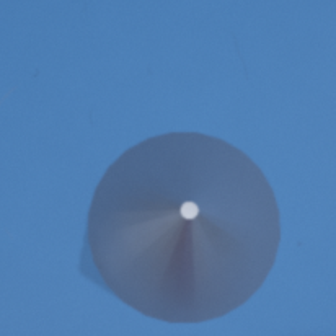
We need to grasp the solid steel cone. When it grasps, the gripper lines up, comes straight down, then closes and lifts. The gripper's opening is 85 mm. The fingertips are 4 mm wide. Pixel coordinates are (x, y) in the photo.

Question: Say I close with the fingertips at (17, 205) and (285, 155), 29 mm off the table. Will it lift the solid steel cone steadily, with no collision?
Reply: No.
